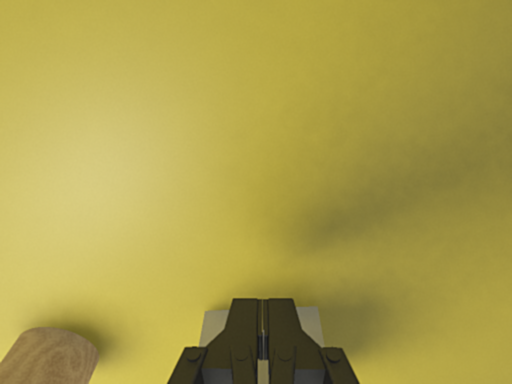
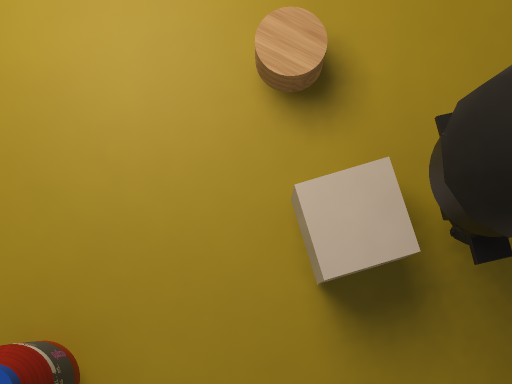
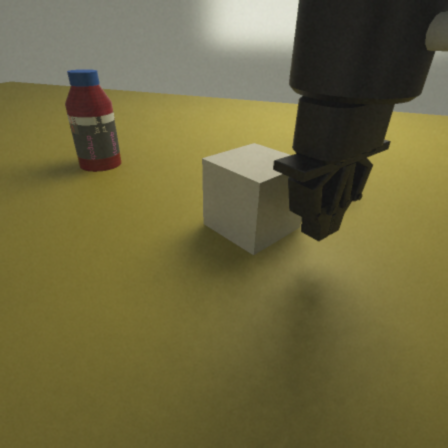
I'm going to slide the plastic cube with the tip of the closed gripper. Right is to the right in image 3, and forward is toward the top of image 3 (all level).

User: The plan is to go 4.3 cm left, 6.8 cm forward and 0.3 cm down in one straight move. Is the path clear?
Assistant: No.
